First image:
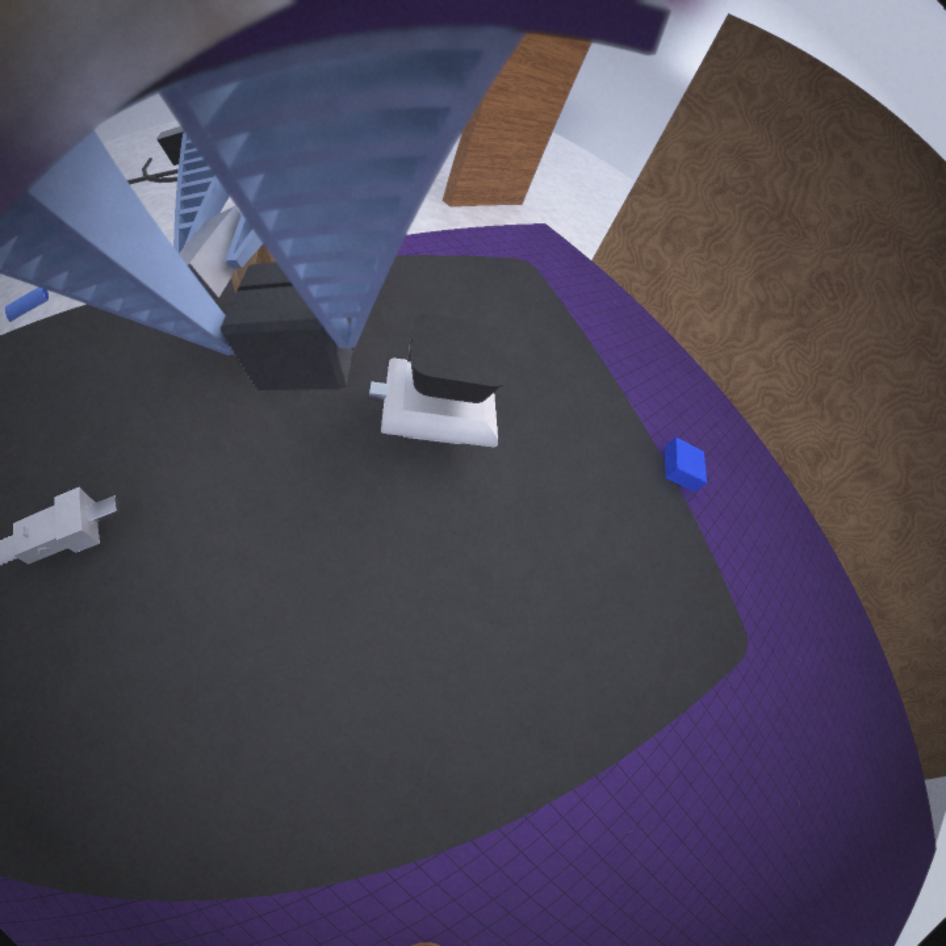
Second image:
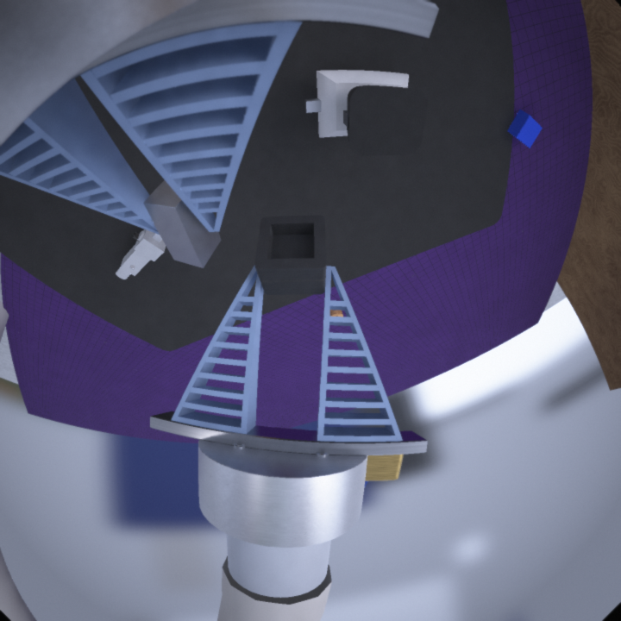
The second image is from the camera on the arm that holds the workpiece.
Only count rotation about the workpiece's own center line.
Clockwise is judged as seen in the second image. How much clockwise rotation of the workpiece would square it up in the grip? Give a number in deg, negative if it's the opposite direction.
-18
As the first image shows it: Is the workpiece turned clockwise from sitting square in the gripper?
No
